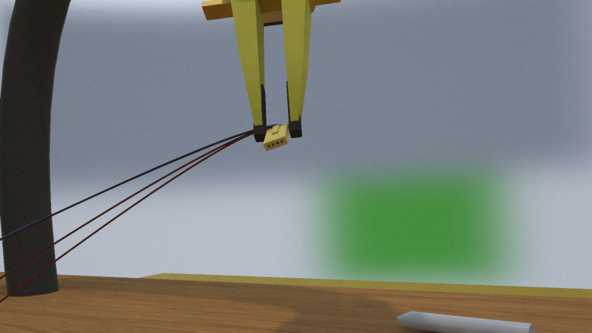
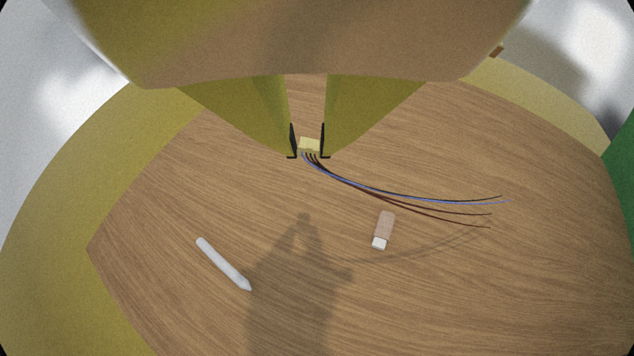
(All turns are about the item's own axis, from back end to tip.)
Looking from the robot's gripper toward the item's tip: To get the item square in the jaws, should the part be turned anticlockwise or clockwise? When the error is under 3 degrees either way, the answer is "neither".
anticlockwise
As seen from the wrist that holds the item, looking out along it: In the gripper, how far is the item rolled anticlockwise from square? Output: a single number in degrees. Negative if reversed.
-13
